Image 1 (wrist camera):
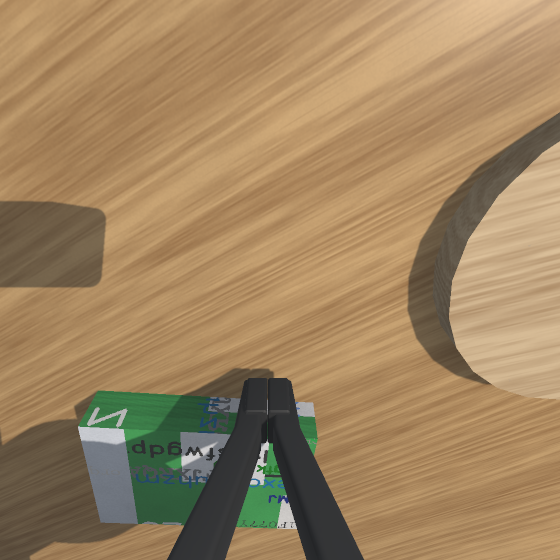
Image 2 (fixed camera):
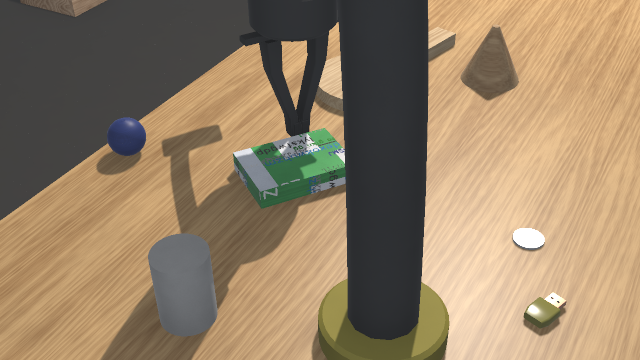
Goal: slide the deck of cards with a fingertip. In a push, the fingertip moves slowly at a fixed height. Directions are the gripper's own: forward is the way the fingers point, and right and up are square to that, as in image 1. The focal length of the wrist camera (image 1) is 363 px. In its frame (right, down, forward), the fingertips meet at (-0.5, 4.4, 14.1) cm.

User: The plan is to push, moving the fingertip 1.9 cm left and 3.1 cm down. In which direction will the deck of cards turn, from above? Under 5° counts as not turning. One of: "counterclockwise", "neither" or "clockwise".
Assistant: neither

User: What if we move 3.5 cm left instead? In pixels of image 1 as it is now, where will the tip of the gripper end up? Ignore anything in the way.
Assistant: (176, 393)

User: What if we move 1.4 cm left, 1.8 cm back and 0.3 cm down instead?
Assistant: (226, 438)
